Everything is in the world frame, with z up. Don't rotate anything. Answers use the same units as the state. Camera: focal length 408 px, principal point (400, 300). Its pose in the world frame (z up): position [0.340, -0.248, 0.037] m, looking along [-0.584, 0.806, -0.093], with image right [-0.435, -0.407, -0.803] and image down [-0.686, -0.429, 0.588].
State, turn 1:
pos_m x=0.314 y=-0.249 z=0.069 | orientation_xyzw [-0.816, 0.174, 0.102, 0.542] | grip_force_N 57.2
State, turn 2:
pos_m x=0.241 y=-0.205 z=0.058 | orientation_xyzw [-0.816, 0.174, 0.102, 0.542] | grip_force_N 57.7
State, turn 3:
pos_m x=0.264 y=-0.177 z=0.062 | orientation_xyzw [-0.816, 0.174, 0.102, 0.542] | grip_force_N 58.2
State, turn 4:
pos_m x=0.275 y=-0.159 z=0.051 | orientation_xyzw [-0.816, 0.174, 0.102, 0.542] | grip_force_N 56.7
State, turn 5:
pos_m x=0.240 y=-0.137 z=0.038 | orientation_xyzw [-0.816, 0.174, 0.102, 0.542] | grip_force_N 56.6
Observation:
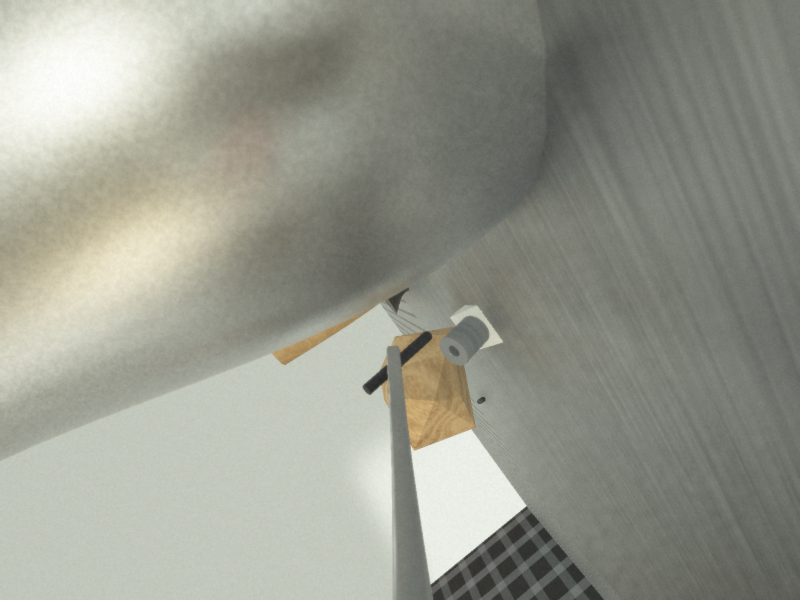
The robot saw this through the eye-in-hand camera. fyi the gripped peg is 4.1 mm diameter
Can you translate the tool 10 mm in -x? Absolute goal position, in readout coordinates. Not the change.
x=0.230 y=-0.137 z=0.038

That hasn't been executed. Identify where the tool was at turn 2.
x=0.241 y=-0.205 z=0.058

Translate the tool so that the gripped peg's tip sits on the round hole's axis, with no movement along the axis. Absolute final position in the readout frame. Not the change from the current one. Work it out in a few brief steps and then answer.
Now at x=0.240 y=-0.137 z=0.038
Move by x=-0.009 y=-0.007 z=-0.001
x: 0.240 - 0.009 = 0.231
y: -0.137 - 0.007 = -0.144
z: 0.038 - 0.001 = 0.037
Answer: x=0.231 y=-0.144 z=0.037
